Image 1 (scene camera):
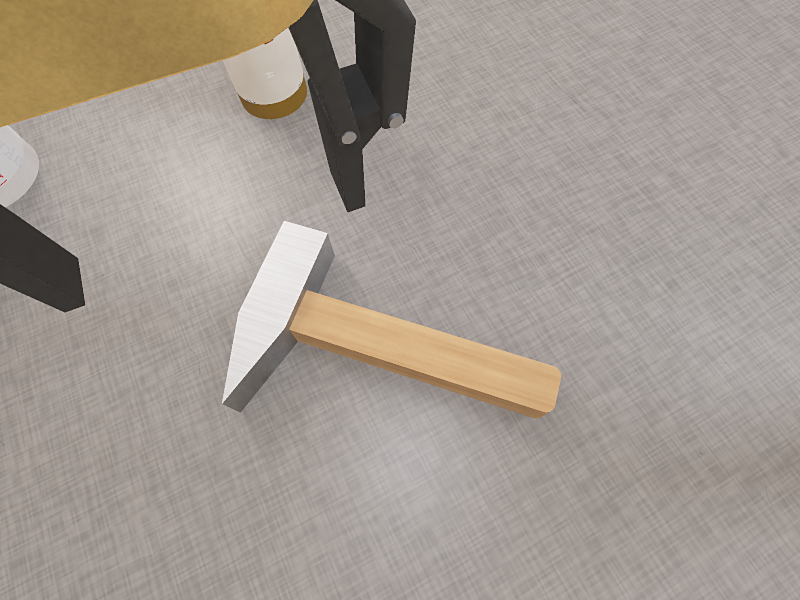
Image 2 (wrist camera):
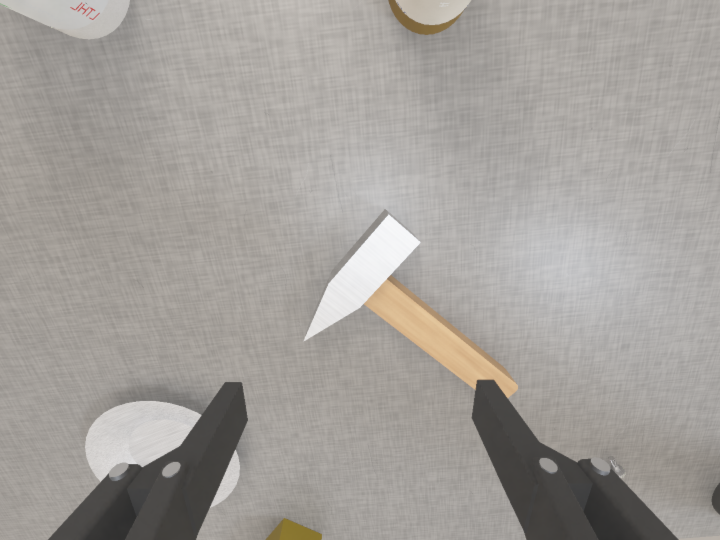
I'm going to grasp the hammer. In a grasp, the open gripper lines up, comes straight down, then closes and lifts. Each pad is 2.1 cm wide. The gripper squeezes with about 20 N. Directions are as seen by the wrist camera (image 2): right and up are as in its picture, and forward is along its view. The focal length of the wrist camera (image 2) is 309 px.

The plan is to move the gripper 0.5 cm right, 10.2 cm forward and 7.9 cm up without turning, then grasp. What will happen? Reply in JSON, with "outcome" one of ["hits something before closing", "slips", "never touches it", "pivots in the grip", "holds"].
{"outcome": "pivots in the grip"}

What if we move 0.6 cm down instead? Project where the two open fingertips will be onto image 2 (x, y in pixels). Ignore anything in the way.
(245, 416) and (474, 414)

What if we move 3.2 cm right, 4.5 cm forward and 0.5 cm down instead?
(330, 377) and (501, 375)

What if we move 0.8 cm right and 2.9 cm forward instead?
(281, 377) and (468, 376)

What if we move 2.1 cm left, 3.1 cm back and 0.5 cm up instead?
(145, 426) and (443, 422)
